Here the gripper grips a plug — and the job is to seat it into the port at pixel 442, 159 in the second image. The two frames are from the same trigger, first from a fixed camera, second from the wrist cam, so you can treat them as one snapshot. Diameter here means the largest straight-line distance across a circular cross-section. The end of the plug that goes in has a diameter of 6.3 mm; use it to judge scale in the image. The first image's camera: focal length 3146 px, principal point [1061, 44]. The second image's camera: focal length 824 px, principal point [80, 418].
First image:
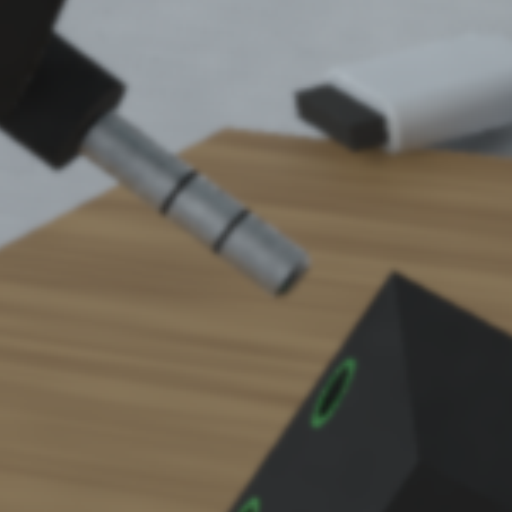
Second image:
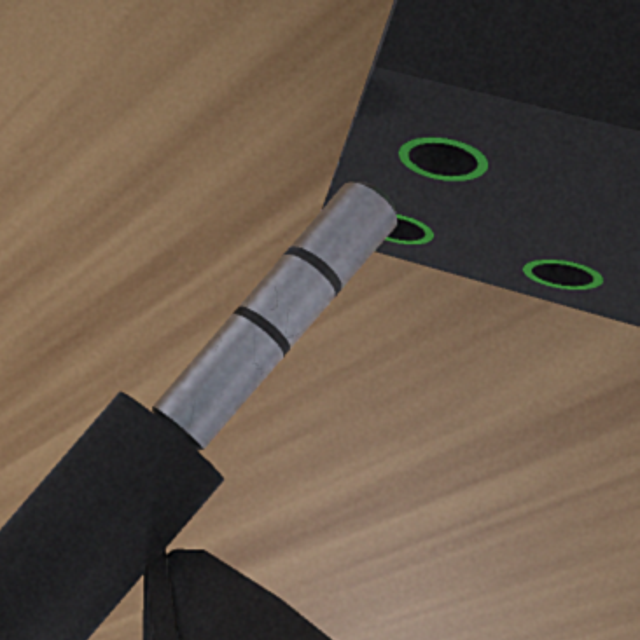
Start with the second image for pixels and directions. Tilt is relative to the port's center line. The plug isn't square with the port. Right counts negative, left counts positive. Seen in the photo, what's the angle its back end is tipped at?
20.7°

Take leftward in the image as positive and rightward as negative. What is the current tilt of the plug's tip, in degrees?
-20.7°

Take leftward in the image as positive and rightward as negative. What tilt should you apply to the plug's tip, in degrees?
20.7°

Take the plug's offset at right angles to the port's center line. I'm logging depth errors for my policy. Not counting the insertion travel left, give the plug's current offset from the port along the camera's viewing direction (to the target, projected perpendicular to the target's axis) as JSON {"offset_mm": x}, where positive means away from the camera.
{"offset_mm": -8.5}

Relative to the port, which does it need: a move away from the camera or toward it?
away

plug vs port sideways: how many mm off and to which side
4.9 mm, left

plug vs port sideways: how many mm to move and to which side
4.9 mm, right
